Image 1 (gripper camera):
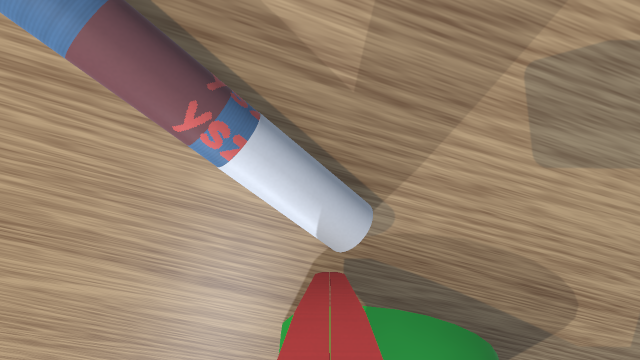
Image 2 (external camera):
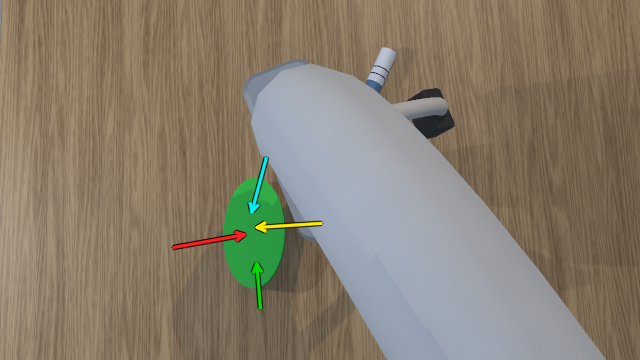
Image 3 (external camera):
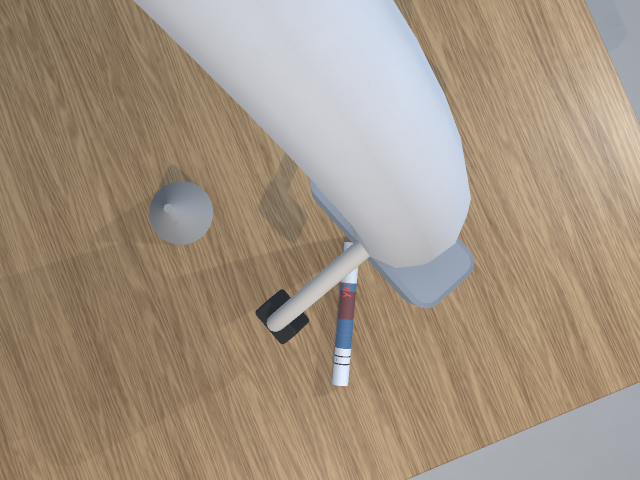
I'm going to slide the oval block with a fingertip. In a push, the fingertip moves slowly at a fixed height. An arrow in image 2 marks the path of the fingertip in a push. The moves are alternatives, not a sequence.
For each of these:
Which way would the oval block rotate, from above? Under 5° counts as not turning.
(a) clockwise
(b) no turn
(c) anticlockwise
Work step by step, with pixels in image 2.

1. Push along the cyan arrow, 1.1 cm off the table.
Center of mass: (255, 233)
Path: (266, 158) to (251, 211)
Looking along the push, its line passes 0.9 cm right of the center of mass.
Pushing on the right turns it counterclockwise.
Answer: c

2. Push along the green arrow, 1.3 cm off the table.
Center of mass: (255, 233)
Path: (260, 308) to (256, 263)
Looking along the push, its line passes 0.1 cm left of the center of mass.
That leaves almost no lever to turn it.
Answer: b
